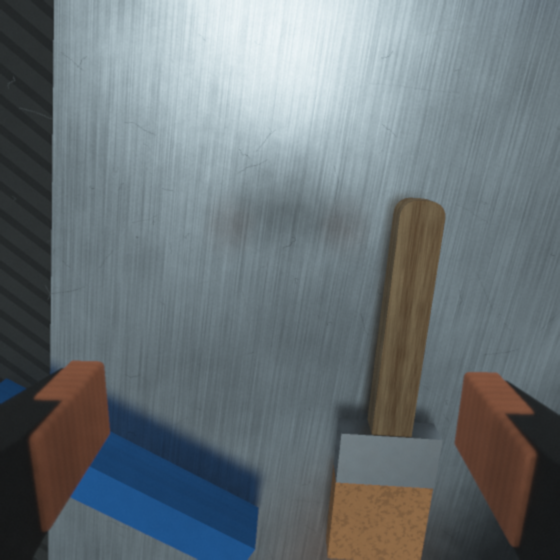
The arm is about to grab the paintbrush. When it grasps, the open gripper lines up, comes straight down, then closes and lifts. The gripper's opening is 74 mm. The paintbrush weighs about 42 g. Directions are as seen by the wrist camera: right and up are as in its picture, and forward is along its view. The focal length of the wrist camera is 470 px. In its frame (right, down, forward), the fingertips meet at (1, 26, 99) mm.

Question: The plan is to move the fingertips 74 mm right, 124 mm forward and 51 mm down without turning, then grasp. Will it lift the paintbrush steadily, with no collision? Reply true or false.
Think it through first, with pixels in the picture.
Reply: Open fingertips: (358, 440) and (514, 445)
Their height above the table: 3 mm
Way in: a finger hits the paintbrush at (361, 437).
Answer: false

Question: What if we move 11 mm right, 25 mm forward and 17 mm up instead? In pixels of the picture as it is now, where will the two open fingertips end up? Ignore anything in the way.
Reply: (184, 309) and (465, 317)

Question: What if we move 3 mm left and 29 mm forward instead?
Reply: (137, 372) and (408, 379)

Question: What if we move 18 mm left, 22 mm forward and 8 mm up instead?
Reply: (70, 346) and (356, 354)
